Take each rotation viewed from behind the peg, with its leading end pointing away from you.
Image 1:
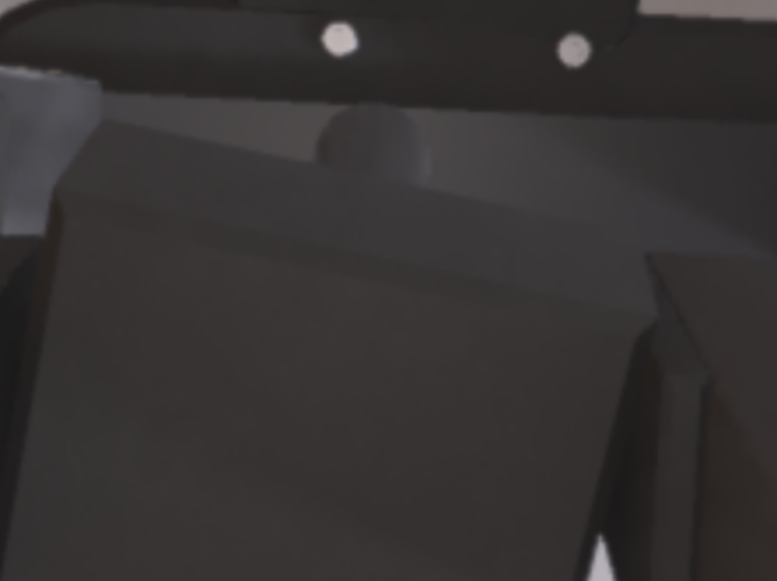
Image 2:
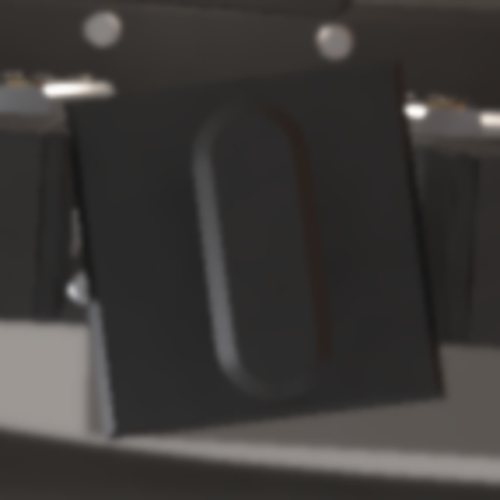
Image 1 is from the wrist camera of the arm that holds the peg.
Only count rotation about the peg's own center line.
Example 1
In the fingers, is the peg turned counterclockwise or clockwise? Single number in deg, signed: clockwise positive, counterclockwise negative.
10.2
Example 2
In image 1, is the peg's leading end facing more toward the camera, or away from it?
Away
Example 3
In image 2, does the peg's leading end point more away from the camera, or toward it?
Toward
